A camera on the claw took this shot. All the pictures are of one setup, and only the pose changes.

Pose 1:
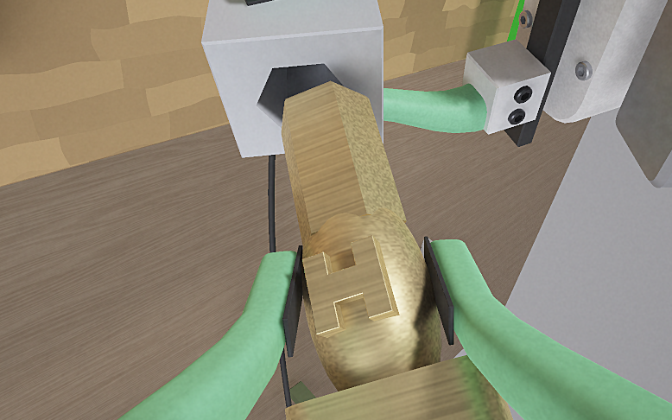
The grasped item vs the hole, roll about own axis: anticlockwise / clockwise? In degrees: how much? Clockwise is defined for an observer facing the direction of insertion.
17° anticlockwise

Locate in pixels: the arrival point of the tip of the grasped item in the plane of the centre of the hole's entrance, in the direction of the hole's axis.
(322, 100)

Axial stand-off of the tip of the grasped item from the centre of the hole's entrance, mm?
3 mm

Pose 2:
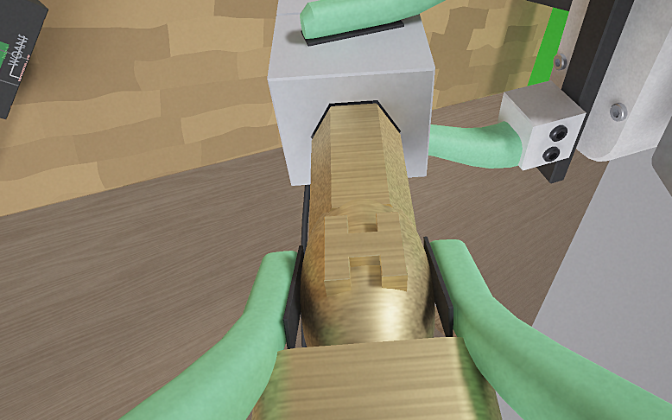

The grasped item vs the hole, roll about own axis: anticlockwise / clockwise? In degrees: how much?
0°

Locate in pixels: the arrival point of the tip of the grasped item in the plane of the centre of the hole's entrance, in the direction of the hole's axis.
(355, 134)

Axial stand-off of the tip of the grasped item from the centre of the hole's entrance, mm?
0 mm

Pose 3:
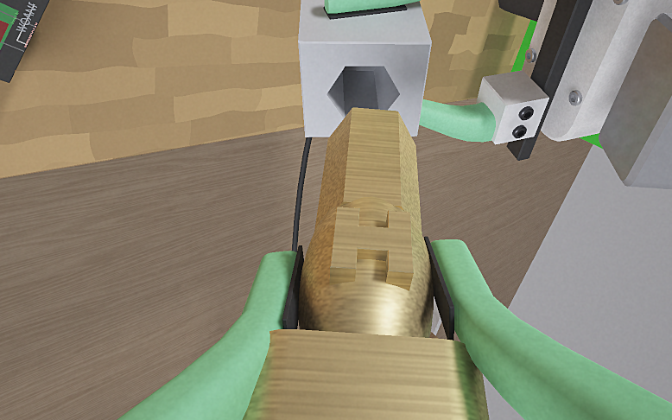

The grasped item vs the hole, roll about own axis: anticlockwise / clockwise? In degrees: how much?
2° clockwise

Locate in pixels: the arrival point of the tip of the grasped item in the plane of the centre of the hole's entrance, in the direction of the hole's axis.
(365, 73)

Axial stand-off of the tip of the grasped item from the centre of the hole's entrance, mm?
25 mm

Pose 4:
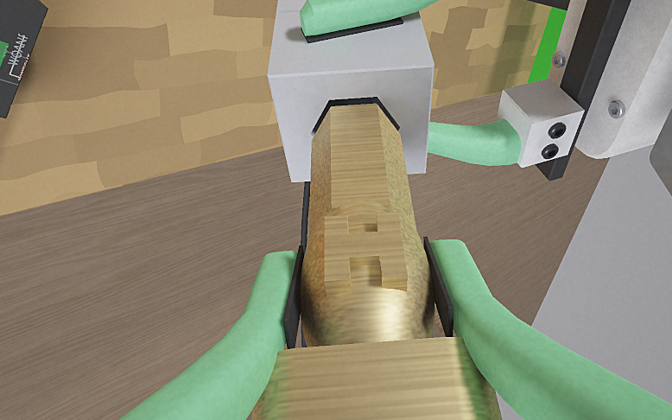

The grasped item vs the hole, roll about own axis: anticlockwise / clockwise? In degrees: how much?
0°

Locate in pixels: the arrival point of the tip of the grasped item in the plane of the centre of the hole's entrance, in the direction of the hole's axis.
(355, 131)

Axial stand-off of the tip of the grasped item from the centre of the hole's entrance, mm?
1 mm

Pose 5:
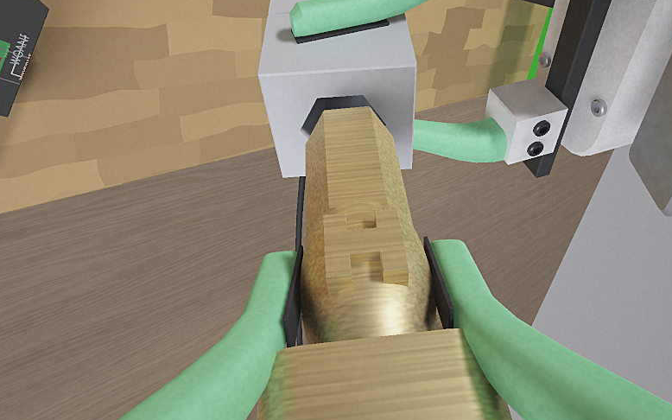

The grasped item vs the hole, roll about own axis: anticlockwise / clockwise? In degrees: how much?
0°

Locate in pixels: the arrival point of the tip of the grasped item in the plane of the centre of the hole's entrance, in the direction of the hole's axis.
(348, 122)

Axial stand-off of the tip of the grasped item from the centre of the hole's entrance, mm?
5 mm

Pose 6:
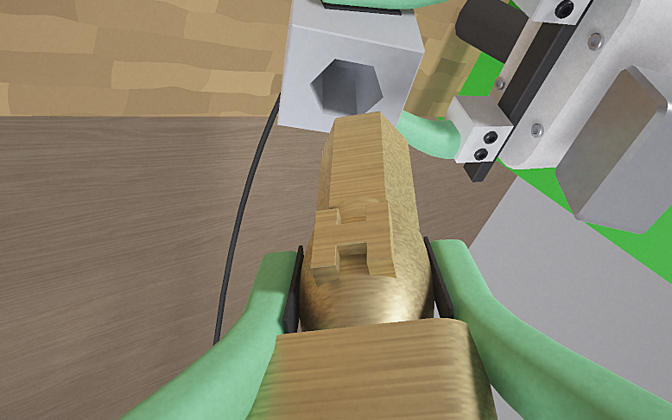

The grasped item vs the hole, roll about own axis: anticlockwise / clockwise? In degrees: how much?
24° anticlockwise

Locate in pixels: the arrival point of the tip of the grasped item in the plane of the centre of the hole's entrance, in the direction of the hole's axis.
(358, 82)

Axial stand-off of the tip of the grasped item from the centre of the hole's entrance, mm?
23 mm

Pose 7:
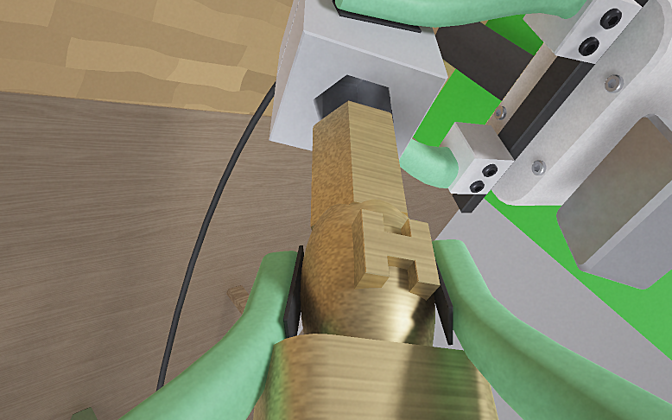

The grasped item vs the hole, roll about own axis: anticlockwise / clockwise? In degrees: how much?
0°

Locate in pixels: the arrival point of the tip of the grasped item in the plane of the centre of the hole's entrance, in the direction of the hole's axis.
(353, 111)

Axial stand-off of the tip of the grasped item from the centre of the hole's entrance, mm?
8 mm

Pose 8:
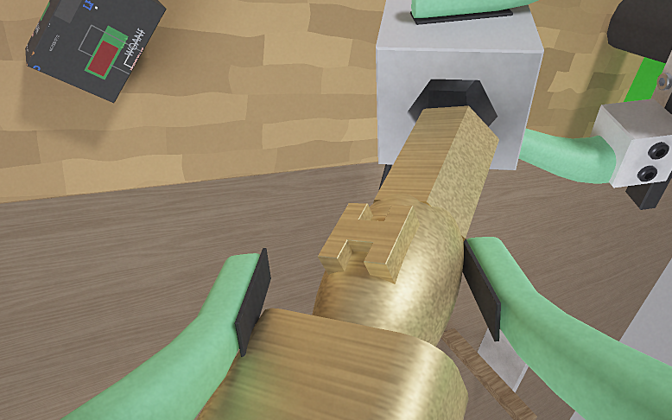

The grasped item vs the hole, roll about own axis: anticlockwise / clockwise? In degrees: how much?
17° anticlockwise

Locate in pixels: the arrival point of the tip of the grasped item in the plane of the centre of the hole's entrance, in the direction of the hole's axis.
(454, 125)

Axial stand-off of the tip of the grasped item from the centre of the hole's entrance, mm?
5 mm
